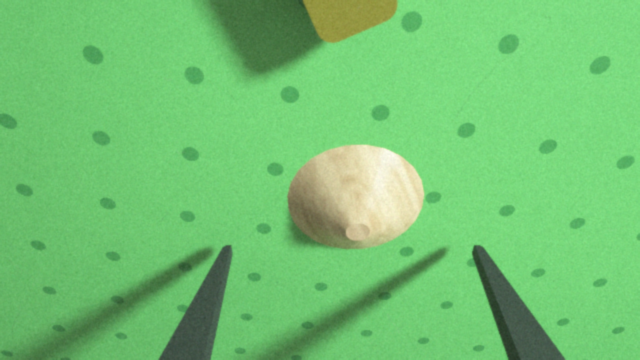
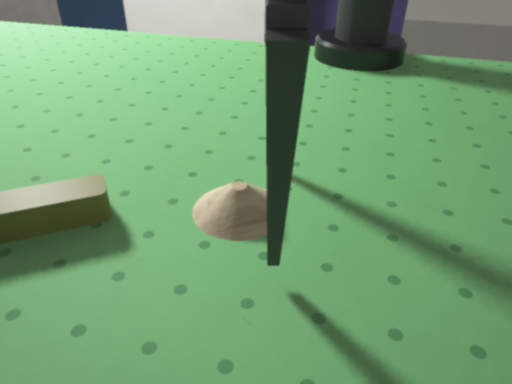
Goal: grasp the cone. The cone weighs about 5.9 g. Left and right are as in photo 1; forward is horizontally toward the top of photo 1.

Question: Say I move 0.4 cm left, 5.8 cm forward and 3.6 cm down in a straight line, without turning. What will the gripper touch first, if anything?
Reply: The table
